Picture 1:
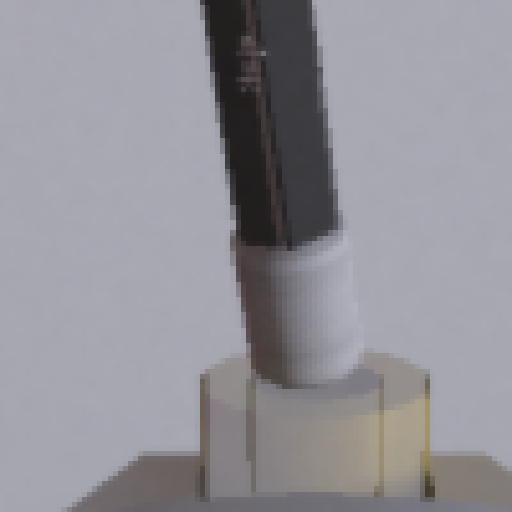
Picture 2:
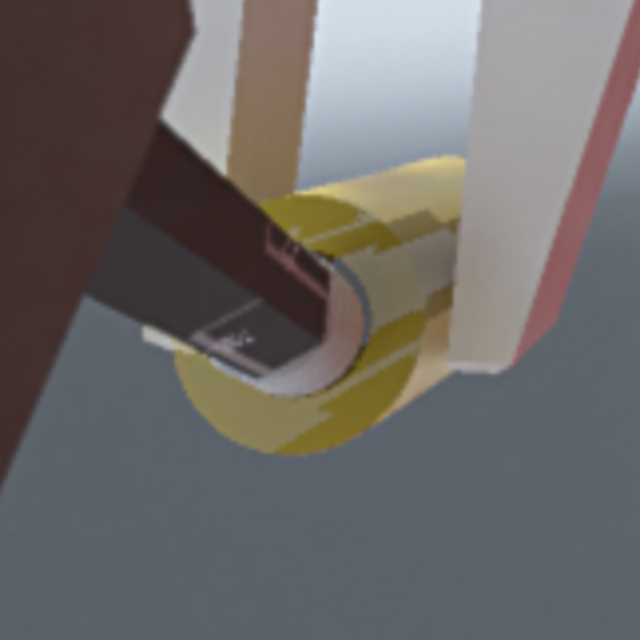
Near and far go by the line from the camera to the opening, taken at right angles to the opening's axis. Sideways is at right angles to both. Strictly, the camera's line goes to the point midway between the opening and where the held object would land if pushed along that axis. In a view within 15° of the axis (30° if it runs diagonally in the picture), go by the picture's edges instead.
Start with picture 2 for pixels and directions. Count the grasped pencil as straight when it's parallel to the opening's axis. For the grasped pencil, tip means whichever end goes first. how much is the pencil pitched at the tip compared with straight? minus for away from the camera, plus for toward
-14°
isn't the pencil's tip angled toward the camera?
no
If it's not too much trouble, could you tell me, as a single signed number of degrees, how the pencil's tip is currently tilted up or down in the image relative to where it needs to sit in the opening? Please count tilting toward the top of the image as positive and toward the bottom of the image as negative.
-10°
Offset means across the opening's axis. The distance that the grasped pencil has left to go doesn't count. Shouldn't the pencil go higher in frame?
Yes
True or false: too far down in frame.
True
